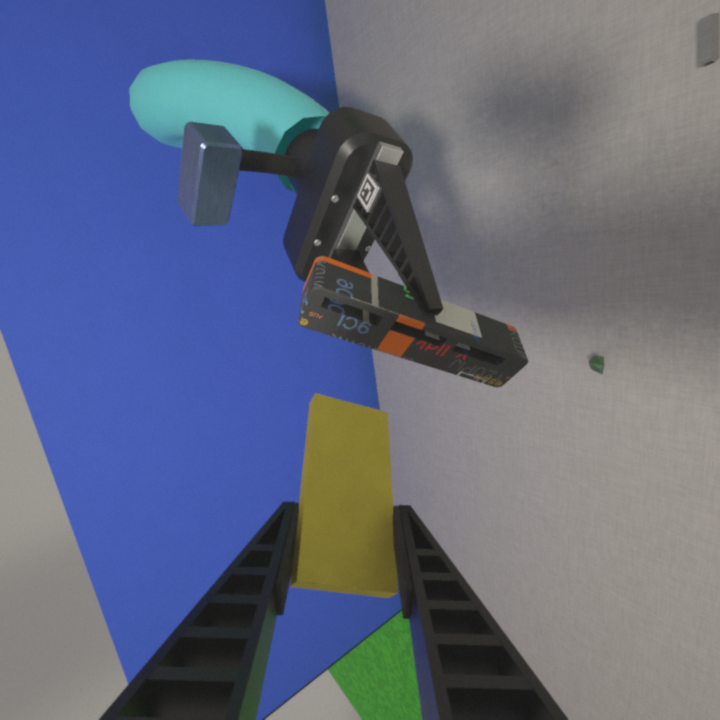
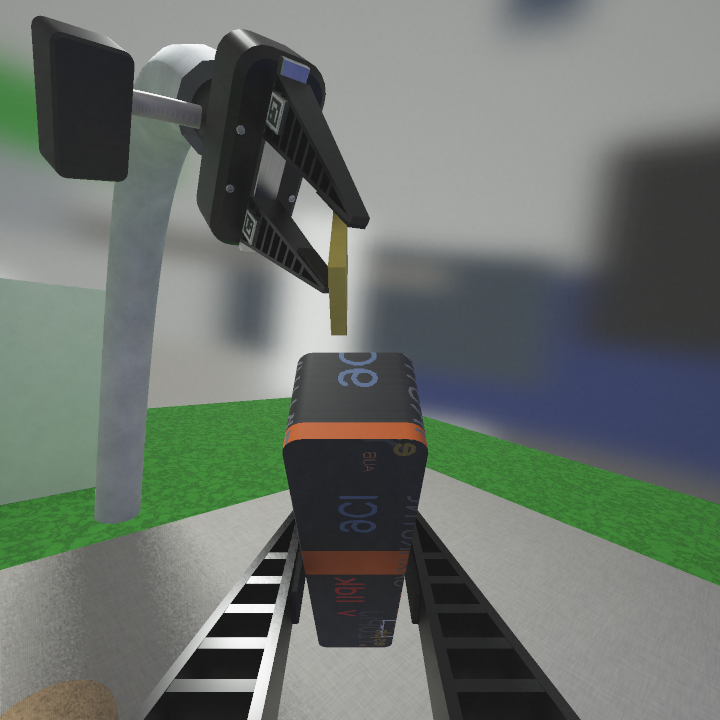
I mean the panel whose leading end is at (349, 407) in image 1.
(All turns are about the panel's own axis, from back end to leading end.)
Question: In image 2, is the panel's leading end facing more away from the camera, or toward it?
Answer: Toward

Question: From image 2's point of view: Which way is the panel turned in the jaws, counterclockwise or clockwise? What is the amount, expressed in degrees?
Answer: Counterclockwise, 21°

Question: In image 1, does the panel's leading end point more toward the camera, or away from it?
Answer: Away

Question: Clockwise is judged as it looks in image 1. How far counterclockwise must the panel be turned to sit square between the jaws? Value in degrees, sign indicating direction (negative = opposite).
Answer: 21

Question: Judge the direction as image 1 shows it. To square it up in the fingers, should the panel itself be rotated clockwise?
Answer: No
